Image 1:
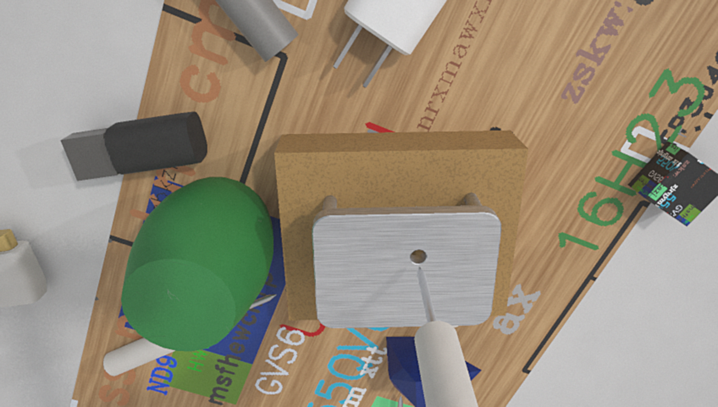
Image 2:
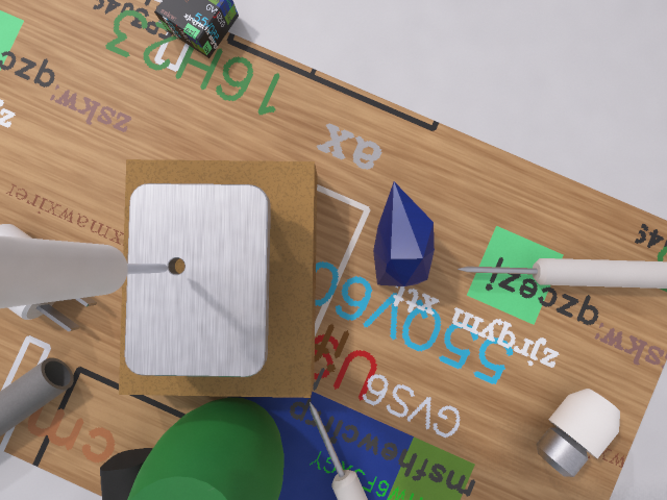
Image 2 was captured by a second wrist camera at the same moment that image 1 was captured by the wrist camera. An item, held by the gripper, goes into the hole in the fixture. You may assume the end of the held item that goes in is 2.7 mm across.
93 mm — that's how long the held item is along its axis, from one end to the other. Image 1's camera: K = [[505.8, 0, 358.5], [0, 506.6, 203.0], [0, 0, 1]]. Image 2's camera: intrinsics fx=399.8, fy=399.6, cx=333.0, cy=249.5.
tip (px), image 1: [419, 266]
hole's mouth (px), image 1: [418, 257]
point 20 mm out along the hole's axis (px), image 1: [426, 290]
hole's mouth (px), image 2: [176, 266]
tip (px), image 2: [168, 268]
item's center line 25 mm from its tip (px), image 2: [127, 269]
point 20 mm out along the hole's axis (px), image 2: [147, 266]
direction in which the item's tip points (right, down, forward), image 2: [0.01, 0.04, 1.00]
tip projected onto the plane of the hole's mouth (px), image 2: [176, 267]
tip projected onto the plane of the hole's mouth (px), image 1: [416, 257]
